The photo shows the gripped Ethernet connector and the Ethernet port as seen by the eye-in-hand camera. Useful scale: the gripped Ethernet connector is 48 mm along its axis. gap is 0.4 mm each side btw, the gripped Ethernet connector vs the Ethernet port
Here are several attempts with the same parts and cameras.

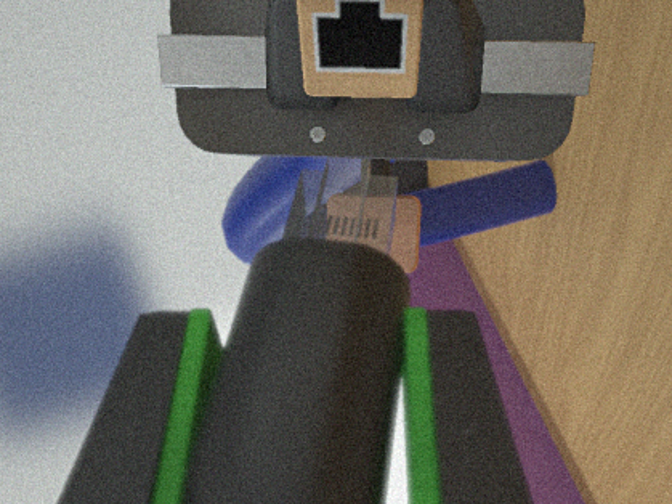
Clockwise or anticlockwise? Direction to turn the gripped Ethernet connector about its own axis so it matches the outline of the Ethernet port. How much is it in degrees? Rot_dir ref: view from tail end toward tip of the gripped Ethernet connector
0°
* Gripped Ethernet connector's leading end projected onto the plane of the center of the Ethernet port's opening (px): (360, 64)

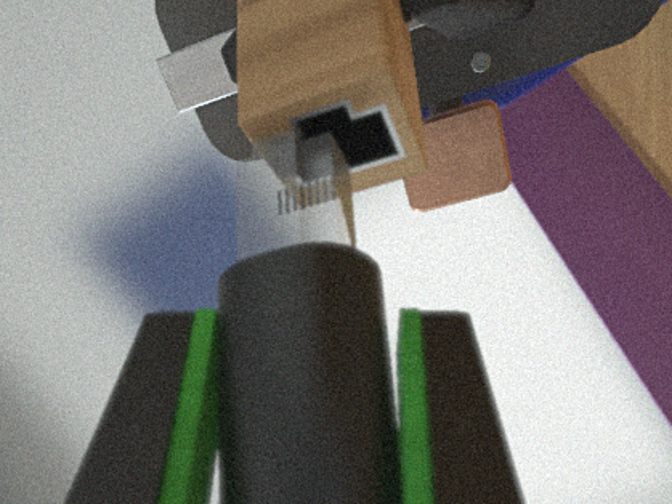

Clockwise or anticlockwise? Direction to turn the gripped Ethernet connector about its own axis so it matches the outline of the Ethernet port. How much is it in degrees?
0°
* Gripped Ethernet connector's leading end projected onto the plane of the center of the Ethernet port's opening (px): (293, 160)

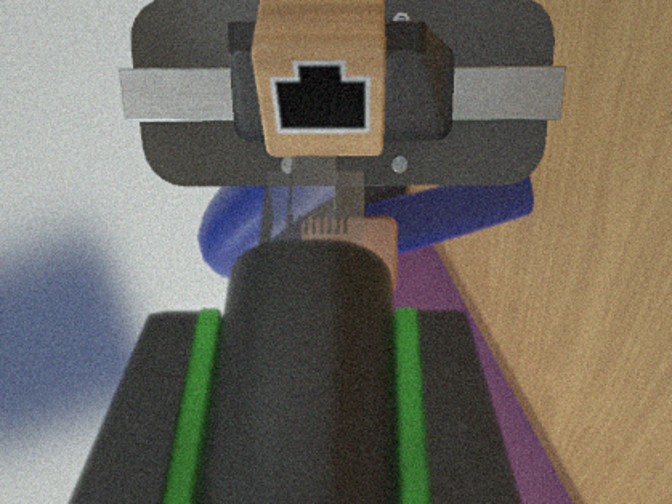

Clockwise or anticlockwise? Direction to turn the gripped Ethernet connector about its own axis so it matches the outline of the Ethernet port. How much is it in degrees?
0°
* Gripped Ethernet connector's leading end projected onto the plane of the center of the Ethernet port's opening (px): (321, 105)

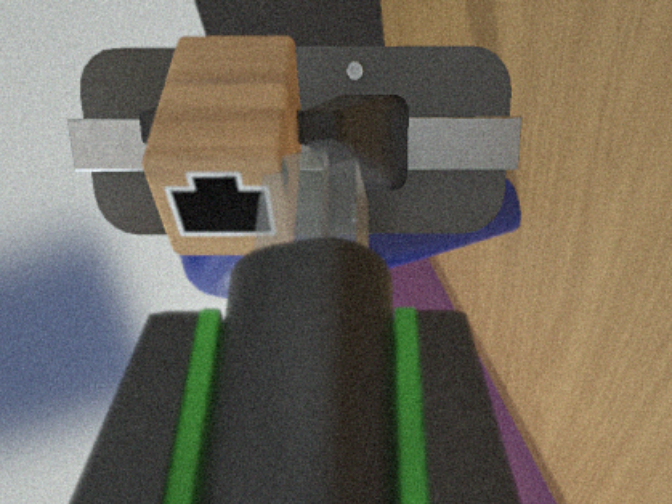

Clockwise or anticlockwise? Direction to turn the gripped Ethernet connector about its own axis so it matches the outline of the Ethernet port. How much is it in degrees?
12° clockwise
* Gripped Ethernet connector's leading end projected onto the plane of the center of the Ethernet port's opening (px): (317, 169)

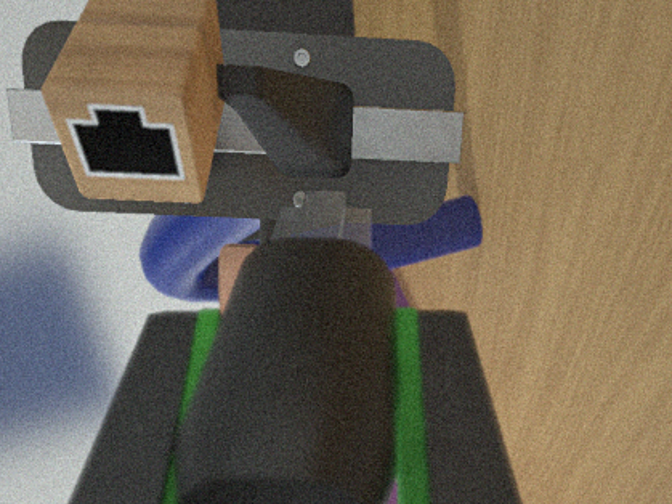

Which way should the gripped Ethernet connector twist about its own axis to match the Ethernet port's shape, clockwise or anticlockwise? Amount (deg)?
3° clockwise
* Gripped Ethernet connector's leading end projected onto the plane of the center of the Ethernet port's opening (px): (329, 184)

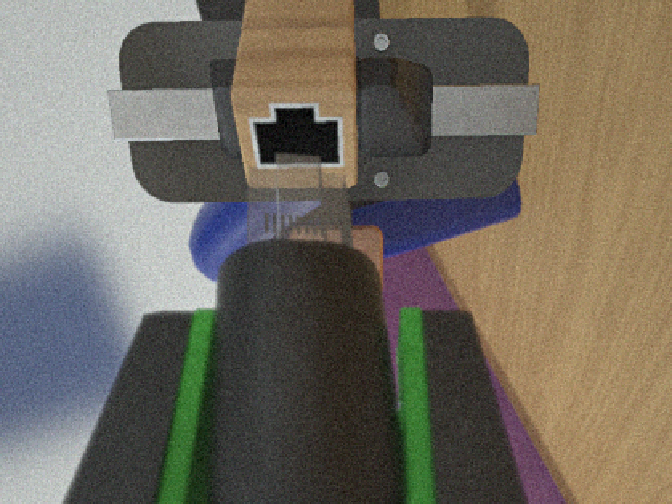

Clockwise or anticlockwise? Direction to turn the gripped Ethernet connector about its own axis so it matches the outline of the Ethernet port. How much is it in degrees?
9° anticlockwise
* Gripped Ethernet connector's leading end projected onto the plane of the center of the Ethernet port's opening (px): (301, 101)

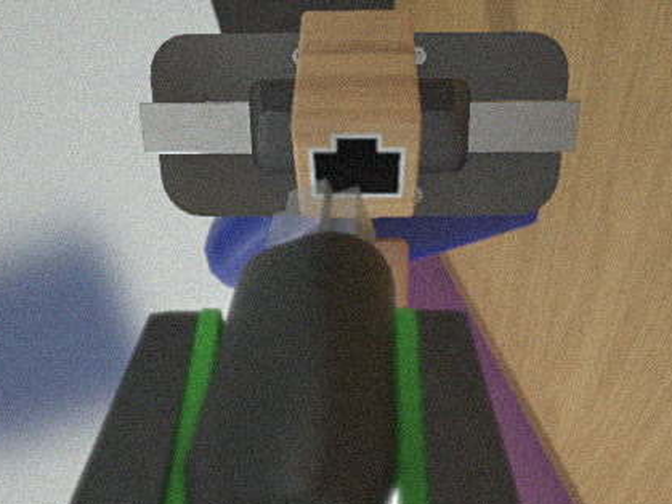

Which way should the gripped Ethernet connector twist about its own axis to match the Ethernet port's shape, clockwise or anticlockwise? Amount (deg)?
20° clockwise
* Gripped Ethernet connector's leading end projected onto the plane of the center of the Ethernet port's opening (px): (327, 161)

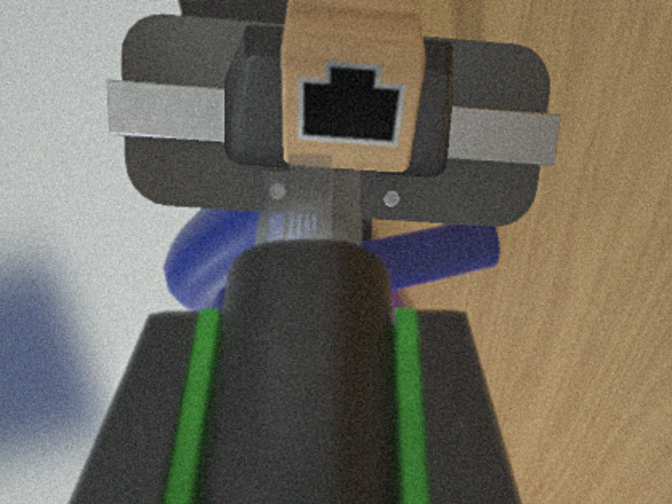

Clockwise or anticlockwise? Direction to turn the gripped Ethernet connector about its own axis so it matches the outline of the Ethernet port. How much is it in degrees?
5° clockwise
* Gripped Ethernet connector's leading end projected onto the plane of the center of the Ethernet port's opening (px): (316, 139)
